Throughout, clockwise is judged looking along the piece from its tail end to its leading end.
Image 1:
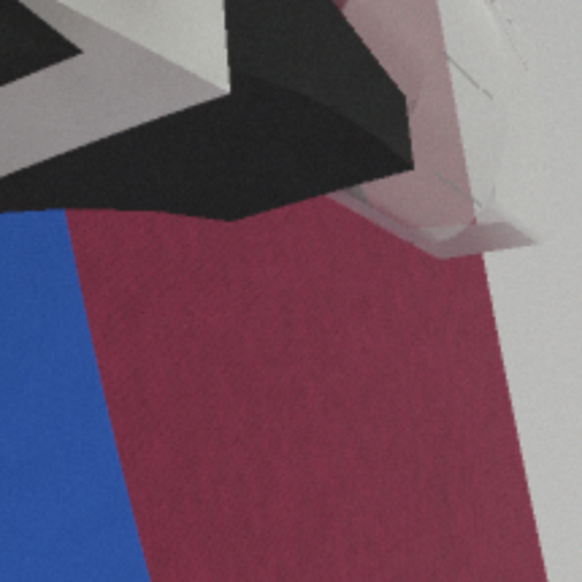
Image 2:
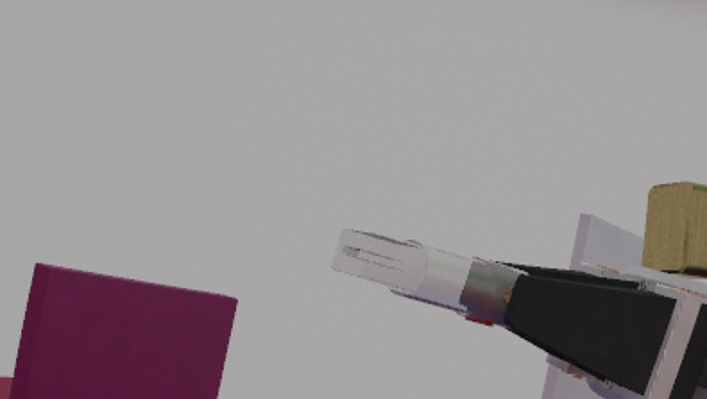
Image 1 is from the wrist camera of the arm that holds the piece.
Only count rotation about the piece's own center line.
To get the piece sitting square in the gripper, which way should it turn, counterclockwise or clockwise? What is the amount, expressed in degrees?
Counterclockwise, 4 deg
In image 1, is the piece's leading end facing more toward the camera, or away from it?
Away
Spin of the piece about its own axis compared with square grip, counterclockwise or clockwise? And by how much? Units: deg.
Clockwise, 4 deg
